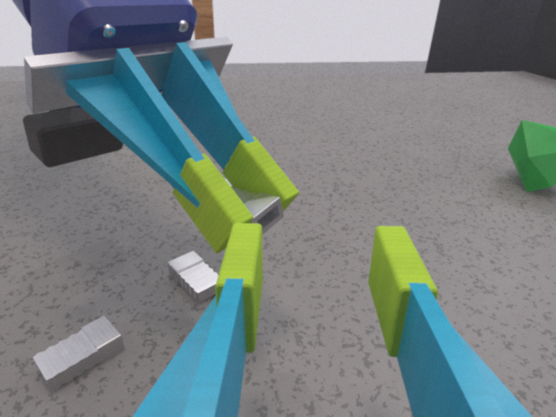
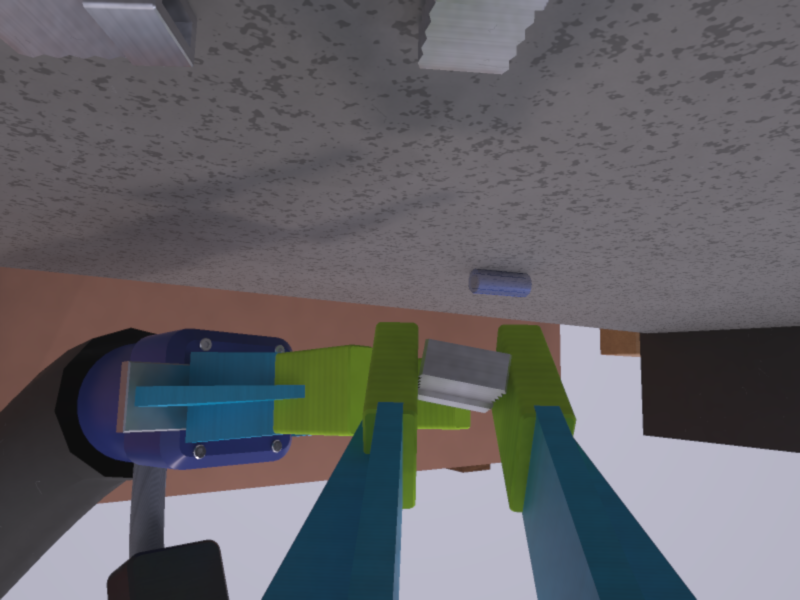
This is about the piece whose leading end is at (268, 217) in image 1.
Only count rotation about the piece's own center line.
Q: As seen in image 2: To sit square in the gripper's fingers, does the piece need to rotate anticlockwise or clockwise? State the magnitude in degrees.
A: anticlockwise, 10°

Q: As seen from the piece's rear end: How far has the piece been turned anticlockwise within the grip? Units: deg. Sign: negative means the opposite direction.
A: -10

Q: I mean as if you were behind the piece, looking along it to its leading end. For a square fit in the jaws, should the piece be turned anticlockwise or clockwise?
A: anticlockwise

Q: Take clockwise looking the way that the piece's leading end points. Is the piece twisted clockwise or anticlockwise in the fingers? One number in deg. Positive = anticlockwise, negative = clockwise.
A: -10

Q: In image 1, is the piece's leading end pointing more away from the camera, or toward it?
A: toward
